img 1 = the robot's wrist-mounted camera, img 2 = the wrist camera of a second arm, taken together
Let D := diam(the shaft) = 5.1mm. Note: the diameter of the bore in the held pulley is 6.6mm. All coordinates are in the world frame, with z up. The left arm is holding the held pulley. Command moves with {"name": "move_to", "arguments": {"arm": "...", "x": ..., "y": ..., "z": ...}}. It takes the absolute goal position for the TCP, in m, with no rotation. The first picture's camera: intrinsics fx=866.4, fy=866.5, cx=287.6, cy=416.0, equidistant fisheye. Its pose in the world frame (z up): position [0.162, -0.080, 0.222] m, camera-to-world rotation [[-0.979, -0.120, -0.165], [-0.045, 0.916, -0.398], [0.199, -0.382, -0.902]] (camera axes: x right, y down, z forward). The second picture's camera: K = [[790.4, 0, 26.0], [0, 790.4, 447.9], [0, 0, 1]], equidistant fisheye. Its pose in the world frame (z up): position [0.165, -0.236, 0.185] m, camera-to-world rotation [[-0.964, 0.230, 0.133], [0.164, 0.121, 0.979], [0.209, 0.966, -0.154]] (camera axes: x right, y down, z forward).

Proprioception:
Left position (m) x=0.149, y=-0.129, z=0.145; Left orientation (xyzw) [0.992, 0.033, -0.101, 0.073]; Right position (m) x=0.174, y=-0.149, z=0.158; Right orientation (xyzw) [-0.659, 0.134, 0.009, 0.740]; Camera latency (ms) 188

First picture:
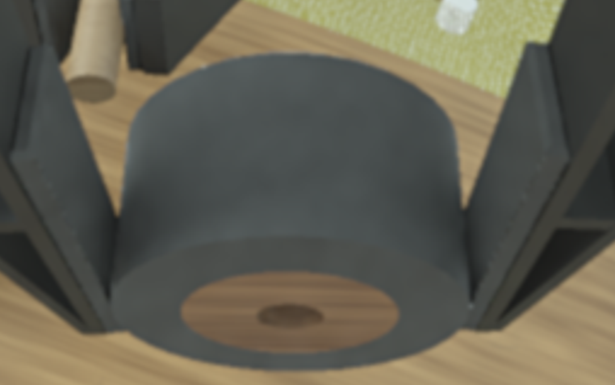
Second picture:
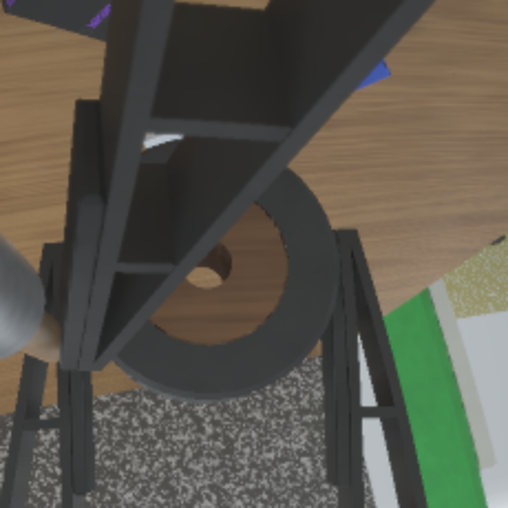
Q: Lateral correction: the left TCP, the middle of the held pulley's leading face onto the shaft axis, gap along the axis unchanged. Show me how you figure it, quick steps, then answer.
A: Now at x=0.149, y=-0.129, z=0.145
Move by x=0.021, y=0.002, z=0.005
x: 0.149 + 0.021 = 0.170
y: -0.129 + 0.002 = -0.127
z: 0.145 + 0.005 = 0.150
Answer: {"name": "move_to", "arguments": {"arm": "left", "x": 0.170, "y": -0.127, "z": 0.150}}
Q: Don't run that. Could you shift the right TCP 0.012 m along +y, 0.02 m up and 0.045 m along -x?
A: {"name": "move_to", "arguments": {"arm": "right", "x": 0.129, "y": -0.137, "z": 0.178}}
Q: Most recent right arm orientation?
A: [-0.659, 0.134, 0.009, 0.740]
